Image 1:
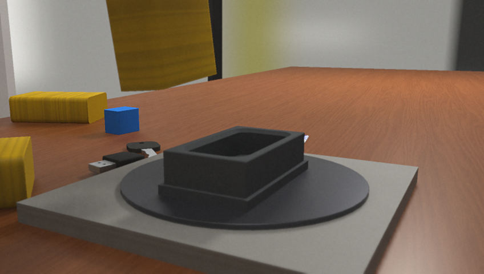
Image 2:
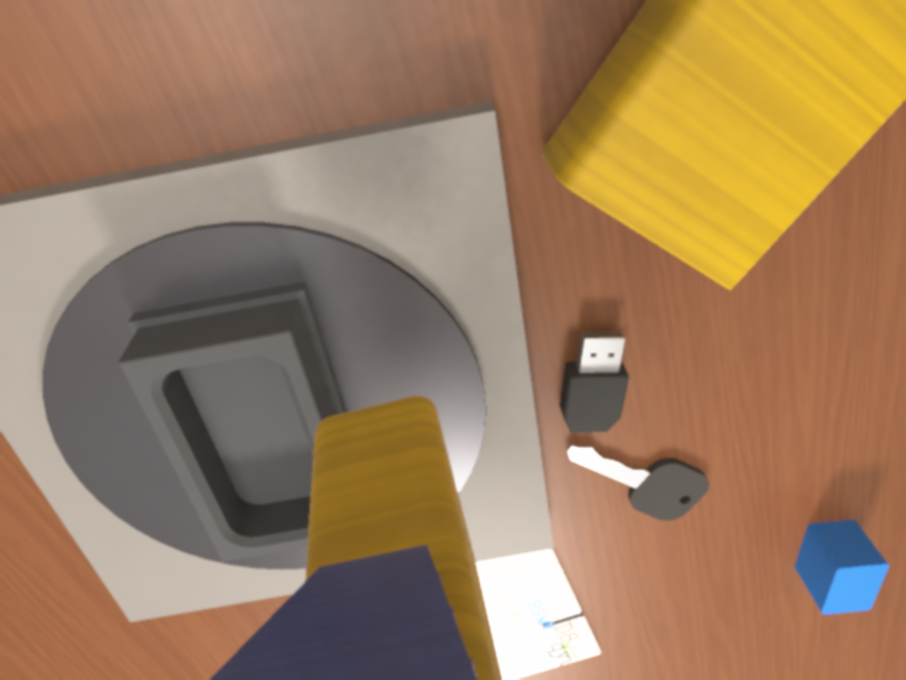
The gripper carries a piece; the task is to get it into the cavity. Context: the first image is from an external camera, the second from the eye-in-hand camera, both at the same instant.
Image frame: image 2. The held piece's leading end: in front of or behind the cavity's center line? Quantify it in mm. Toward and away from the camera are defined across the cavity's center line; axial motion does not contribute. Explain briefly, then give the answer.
Image 2: leading end at [402, 507], cavity at [252, 459]
Image 1: leading end at [172, 81], cavity at [240, 140]
Let g be the gap along the axis, d the offset away from image 2's camera, and s the offset to the right in image 2
s ≈ 37.1 mm
In image 2 it looks 3.9 mm out along the axis: 0.68 g + 0.73 d - 0.1 s = 3.9
In image 1 it looks 30.2 mm out along the axis: 0.98 g + 0.14 d + 0.15 s = 30.2
Solving: g = 27.3 mm, d = -15.0 mm
Answer: in front, 15.0 mm

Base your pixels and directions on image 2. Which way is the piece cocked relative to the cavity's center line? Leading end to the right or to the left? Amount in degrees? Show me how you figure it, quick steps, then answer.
Leading end at [402, 507]
10 mm back along its center line: [405, 538]
If it were straight, that would be at [402, 541]
The difference has a component of 2.2 px to the right
At about 4.65 px/mm, that's 2.2 / 4.65 = 0.5 mm
Its tail end leans asin(0.5 / 10) = 3° that way, so its leading end points to the left
Answer: left, 3°

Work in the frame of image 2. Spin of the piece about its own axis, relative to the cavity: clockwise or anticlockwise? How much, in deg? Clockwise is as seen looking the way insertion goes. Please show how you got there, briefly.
Across its leading end, its midline runs from [346, 521] to [458, 493]
Matched to the cavity, that would run from [345, 520] to [458, 494]
So it's rolled about 1° anticlockwise
Answer: anticlockwise, 1°

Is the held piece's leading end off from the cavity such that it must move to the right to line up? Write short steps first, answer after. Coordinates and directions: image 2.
Leading end at [402, 507], cavity at [252, 459]
Gap along the axis ≈ 27.1 mm
Pushed straight in, it lands at [401, 430]
Its miss has a component of 144.4 px to the right
Scale that way ≈ 3.9 px/mm
Offset = 144.4 / 3.9 = 37.0 mm
Answer: no

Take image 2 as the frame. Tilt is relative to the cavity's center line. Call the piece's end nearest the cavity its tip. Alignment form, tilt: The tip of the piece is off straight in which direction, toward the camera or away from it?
The tip is off straight by 6° away from the camera.

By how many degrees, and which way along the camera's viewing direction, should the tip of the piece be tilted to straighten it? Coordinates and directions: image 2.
6° toward the camera
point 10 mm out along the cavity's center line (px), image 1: [240, 120]
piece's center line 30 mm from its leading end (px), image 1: [163, 22]
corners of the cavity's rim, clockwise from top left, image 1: [181, 149], [241, 128], [290, 133], [239, 157]
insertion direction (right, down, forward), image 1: [-0.01, 0.98, 0.21]
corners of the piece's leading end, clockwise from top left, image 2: [309, 421], [431, 391], [480, 579], [377, 606]
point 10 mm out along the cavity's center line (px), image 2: [245, 486]
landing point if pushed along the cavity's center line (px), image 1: [173, 133]

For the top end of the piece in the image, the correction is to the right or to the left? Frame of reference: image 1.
right

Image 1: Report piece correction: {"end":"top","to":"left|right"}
{"end":"top","to":"right"}
